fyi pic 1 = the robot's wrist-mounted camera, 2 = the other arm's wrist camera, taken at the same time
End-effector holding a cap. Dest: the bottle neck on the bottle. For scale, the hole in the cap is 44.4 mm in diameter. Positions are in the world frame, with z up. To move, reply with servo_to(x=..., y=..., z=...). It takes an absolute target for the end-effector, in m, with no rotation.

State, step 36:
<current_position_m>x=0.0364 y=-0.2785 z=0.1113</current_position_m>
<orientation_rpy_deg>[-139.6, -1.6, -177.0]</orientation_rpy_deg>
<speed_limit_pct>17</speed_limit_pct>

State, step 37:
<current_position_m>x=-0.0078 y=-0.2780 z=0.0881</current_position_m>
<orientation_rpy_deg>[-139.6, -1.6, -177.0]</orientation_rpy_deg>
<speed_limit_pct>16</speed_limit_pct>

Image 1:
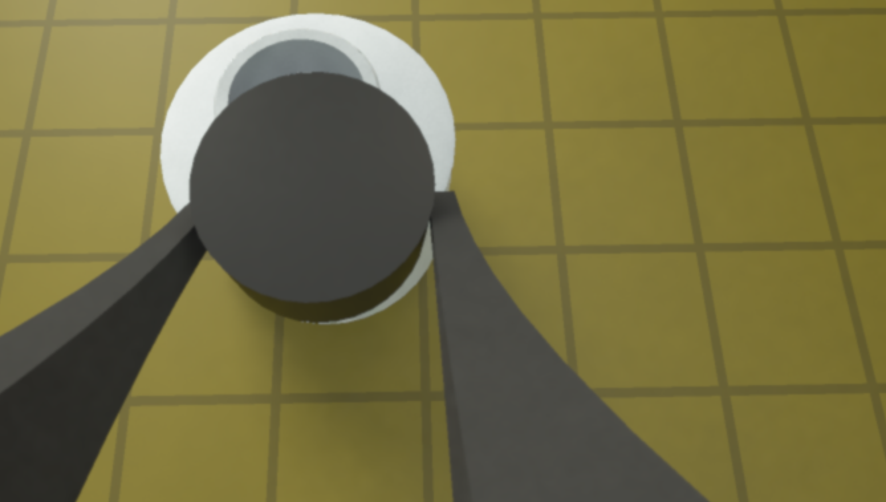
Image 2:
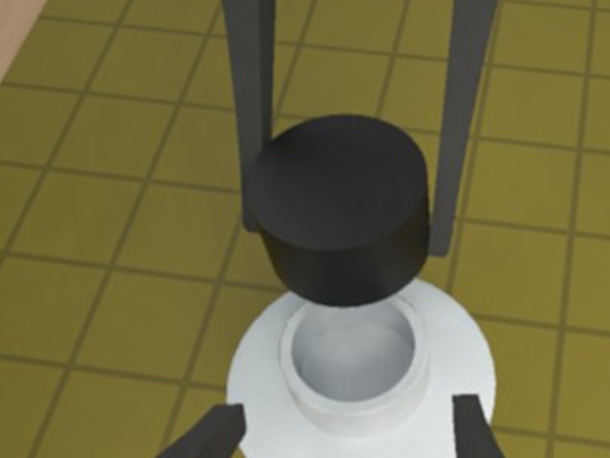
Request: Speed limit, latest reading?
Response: 16%

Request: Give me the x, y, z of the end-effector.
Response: x=-0.0078 y=-0.2780 z=0.0881

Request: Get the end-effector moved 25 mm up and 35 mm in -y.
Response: servo_to(x=-0.0078, y=-0.3130, z=0.1131)

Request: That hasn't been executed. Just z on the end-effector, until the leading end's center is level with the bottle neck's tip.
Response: servo_to(x=-0.0078, y=-0.2780, z=0.0855)

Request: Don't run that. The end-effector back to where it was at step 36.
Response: servo_to(x=0.0364, y=-0.2785, z=0.1113)
